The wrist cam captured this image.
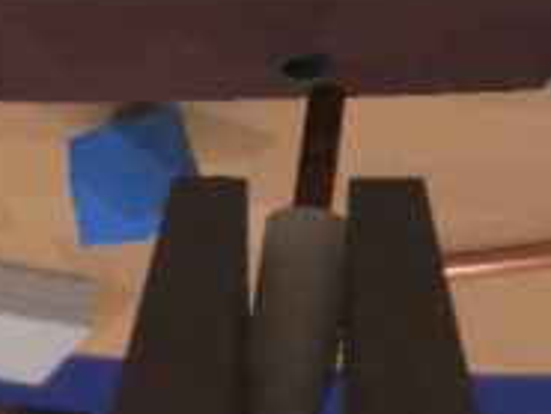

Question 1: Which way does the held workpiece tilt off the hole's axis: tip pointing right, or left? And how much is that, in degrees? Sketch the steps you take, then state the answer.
Tip at (327,89)
30 mm back along its center line: (285,399)
If it were straight, that would be at (327,406)
The difference has a component of 42.0 px left
At about 12.25 px/mm, that's 42.0 / 12.25 = 3.4 mm
Its back end leans asin(3.4 / 30) = 7° that way, so its tip points right
So: right, 7°
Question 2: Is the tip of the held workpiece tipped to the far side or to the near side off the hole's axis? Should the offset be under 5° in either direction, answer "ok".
ok
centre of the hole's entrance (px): (303,68)
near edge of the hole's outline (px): (302,57)
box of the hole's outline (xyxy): [281, 57, 324, 78]
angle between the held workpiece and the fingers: 28°
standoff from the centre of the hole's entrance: 1.7 mm
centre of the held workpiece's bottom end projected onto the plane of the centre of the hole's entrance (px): (327,74)
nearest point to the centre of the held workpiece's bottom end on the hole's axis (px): (303,84)
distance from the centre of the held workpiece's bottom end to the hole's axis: 2.5 mm
